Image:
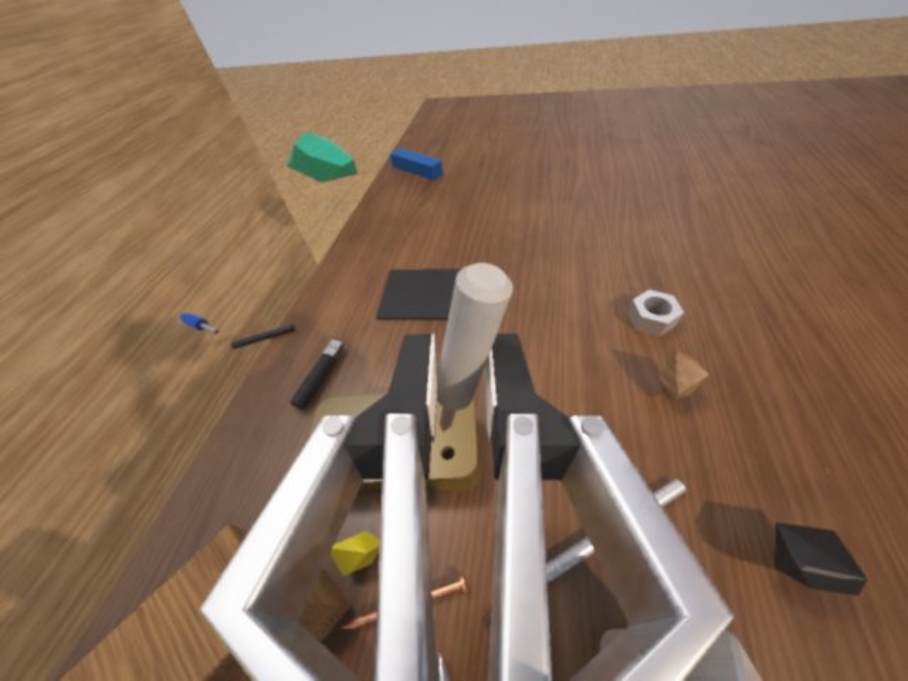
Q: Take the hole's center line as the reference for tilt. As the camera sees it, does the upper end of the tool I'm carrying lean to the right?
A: Yes

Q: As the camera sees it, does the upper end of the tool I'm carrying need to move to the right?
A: No

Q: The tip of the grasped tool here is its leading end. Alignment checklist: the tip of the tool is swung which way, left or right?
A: left

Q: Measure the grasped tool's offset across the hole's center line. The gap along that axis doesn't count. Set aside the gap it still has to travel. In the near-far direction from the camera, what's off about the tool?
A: It's too near the camera.
